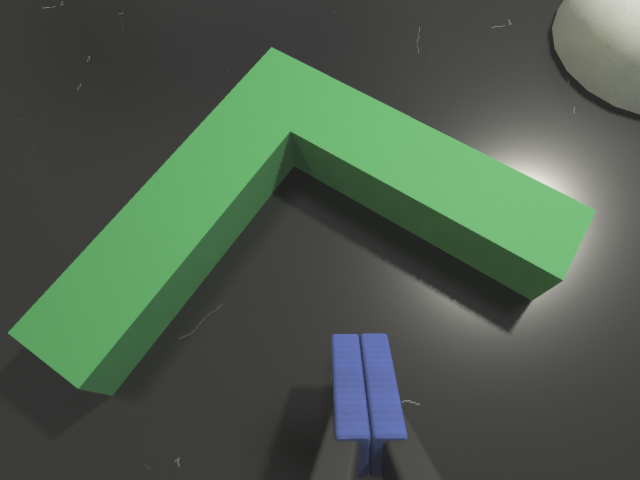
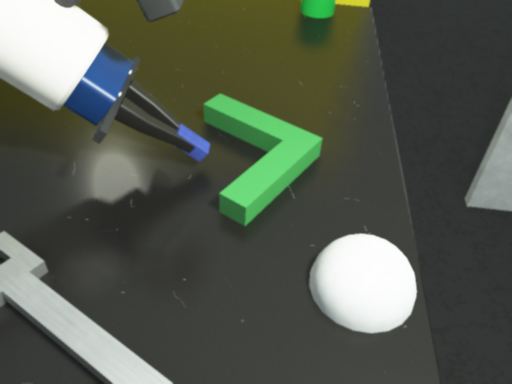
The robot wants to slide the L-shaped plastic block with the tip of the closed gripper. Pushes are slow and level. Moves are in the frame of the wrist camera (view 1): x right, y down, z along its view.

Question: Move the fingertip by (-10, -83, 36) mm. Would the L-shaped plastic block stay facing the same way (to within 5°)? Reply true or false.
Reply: false
